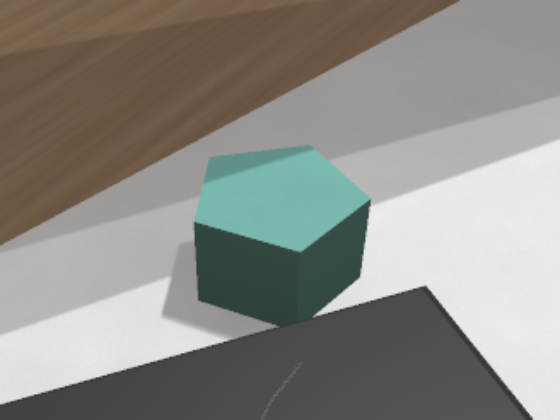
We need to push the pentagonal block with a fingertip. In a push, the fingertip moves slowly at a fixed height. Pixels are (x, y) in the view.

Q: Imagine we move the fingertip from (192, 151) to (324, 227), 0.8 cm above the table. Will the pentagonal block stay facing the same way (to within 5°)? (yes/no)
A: no

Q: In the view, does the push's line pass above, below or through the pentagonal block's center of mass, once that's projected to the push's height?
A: Above it

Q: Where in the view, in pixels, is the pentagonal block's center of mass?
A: (275, 233)

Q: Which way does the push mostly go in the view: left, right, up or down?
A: right
